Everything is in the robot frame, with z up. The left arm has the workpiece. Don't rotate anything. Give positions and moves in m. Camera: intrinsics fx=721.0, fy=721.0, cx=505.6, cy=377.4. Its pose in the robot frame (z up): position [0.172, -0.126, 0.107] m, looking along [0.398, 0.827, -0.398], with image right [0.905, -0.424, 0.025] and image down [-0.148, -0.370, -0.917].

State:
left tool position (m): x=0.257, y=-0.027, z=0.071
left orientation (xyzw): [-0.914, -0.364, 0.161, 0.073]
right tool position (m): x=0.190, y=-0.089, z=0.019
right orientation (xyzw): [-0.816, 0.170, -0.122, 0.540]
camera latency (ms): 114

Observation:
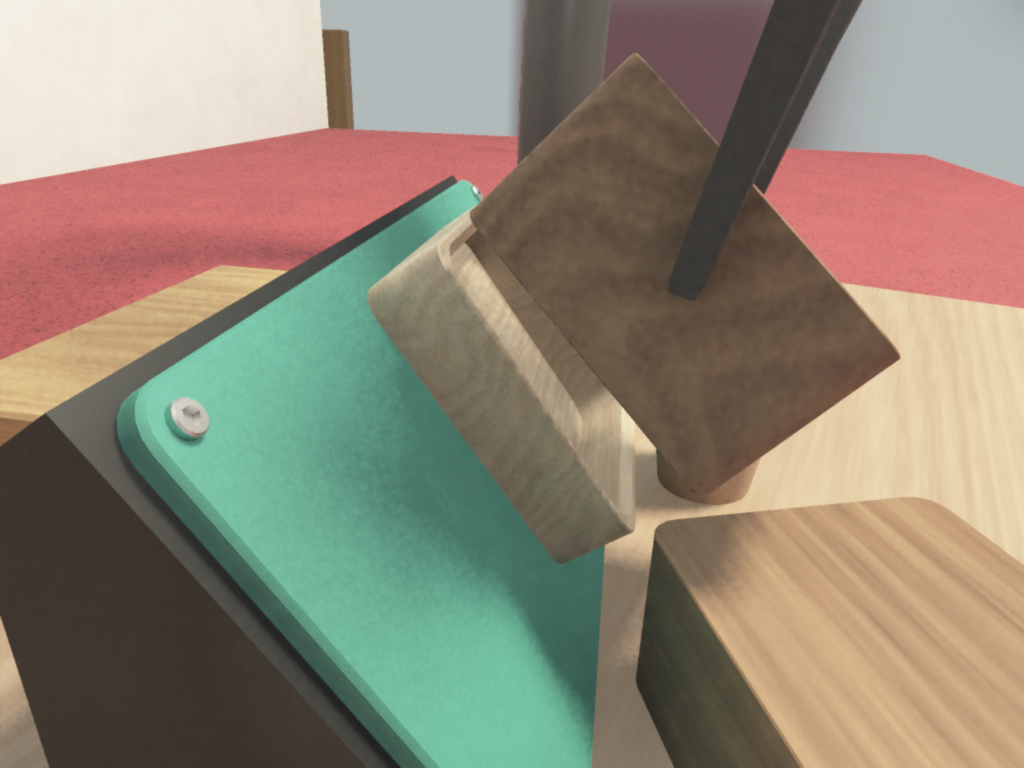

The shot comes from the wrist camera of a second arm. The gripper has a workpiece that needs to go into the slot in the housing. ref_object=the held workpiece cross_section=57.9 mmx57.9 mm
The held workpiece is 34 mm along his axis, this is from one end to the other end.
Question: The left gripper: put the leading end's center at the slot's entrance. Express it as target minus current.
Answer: x=0.001, y=0.021, z=-0.007

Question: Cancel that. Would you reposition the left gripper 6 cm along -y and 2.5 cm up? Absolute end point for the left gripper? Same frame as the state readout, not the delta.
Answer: x=0.257, y=-0.087, z=0.096
